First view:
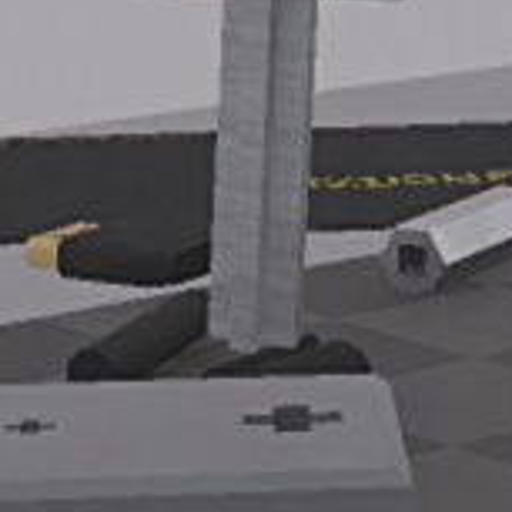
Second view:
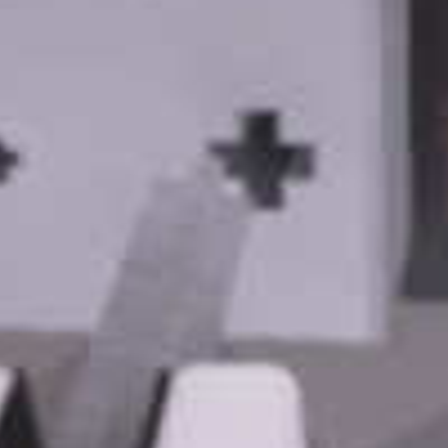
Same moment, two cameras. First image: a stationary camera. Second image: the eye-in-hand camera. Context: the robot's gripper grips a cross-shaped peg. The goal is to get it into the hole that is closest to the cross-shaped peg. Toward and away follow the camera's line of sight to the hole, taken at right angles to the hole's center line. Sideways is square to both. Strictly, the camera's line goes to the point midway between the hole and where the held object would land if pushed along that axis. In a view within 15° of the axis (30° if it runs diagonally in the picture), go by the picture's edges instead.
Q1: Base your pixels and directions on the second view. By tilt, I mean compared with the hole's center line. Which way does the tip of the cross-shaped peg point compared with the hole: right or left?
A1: Left
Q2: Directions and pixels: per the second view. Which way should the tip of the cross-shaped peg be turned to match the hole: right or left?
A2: Right
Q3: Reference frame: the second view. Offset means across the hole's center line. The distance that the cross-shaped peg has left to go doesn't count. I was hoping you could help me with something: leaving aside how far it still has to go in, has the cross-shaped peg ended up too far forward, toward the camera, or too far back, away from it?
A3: back
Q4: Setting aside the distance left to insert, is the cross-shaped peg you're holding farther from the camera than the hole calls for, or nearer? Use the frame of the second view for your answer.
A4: Farther
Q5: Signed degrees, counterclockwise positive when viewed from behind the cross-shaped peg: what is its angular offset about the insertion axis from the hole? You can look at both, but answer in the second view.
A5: -18
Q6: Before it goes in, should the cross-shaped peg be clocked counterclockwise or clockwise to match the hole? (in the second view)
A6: counterclockwise
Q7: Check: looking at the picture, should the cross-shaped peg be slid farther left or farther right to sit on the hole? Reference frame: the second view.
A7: Farther right
